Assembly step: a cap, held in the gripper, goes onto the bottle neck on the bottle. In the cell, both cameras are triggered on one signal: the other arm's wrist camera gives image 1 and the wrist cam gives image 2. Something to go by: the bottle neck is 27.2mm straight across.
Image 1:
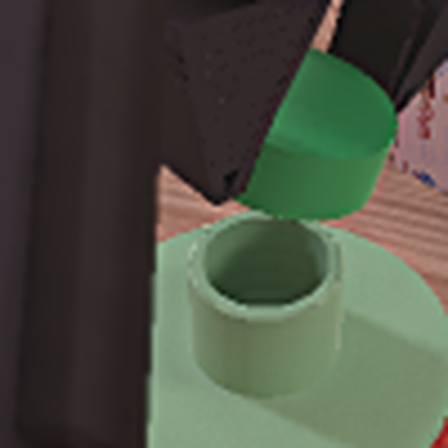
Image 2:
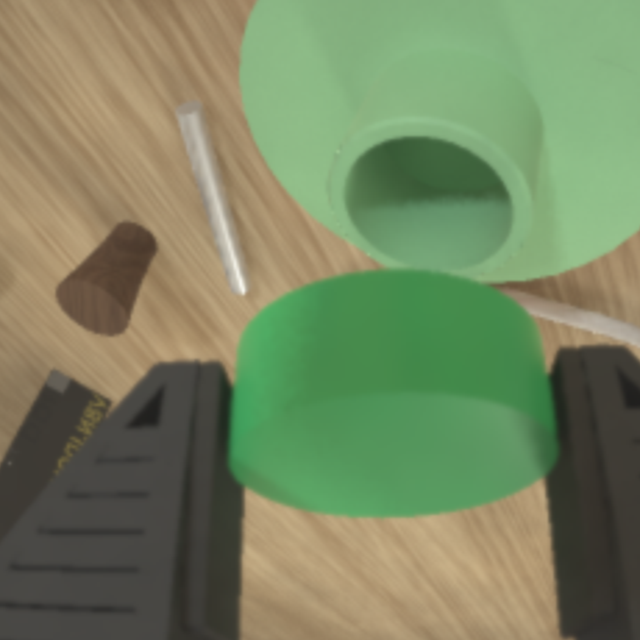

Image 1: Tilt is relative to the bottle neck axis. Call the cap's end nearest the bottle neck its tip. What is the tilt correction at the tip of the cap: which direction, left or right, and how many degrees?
Right, 16°
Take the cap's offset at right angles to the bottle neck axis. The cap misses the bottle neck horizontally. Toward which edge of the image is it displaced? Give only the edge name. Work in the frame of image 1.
right
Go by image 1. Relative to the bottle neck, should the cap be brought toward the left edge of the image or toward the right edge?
It should be brought toward the left edge.
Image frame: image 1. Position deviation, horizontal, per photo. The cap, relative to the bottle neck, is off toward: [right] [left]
Right
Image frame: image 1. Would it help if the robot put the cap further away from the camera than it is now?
Yes
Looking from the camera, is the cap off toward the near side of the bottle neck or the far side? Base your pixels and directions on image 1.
Near side
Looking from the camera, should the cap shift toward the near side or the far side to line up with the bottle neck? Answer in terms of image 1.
Far side
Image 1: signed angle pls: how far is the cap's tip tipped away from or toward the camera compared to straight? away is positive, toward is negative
-6°
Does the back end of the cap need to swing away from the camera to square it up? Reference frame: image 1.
No
